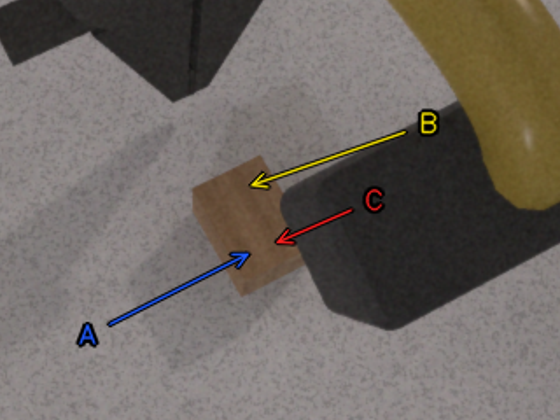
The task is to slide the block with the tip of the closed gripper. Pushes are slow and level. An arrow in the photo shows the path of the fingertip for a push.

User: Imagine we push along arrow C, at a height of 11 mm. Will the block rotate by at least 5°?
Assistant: Yes

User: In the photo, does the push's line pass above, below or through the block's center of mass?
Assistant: Below it

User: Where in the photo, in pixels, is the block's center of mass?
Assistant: (250, 227)

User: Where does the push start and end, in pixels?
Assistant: From (351, 210) to (277, 242)
